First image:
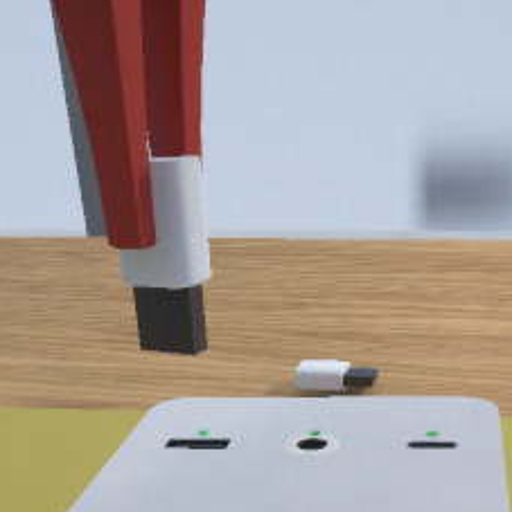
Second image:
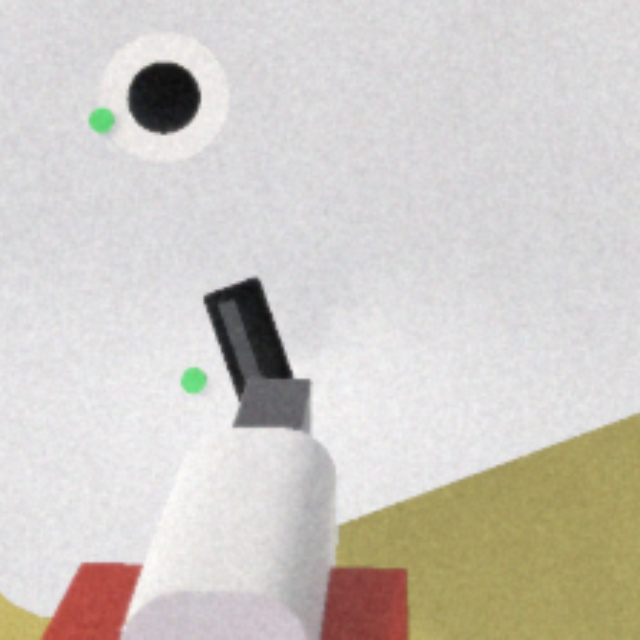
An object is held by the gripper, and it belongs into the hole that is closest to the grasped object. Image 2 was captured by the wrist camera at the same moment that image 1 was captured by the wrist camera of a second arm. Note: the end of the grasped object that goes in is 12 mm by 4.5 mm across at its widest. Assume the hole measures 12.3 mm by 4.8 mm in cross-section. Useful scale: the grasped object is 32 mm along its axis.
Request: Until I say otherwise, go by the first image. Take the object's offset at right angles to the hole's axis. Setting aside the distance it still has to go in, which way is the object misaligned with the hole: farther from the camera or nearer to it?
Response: Nearer

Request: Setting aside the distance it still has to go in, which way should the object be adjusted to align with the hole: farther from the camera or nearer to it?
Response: Farther

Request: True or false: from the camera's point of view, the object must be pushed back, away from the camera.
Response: True

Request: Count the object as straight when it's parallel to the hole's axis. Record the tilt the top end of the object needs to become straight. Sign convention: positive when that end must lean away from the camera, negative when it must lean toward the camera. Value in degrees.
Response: -2°

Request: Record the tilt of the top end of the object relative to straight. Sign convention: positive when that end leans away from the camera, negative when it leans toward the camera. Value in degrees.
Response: 2°

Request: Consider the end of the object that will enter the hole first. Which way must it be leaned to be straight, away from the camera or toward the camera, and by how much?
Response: Away from the camera, 2°

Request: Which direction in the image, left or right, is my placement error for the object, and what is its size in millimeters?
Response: Left, 2.3 mm

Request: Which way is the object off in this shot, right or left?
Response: It's off to the left.

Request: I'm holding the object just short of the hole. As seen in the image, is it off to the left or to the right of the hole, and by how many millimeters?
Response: To the left, 2.3 mm
